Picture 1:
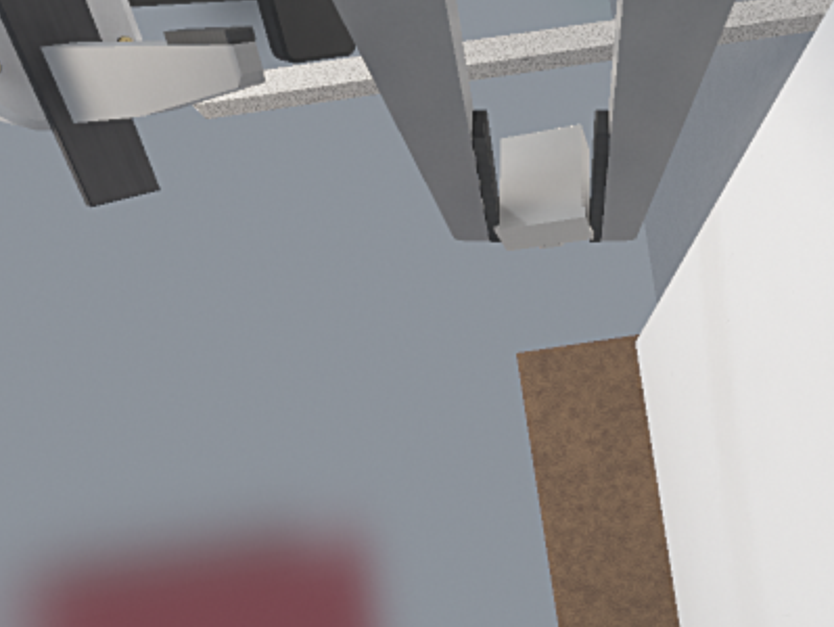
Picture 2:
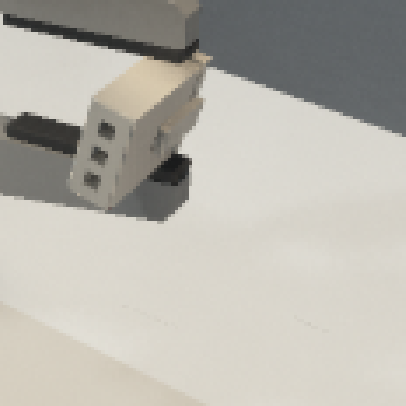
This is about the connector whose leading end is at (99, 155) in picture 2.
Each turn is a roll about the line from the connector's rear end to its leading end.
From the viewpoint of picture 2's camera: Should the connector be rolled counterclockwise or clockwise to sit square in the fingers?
counterclockwise

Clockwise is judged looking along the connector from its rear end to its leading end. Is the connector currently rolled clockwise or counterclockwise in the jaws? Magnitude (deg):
14° counterclockwise

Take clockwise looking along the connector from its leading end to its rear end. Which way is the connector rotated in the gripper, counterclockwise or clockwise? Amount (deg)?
14° clockwise

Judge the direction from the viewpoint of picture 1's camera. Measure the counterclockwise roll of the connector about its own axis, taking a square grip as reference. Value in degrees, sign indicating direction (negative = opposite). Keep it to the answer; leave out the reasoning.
14
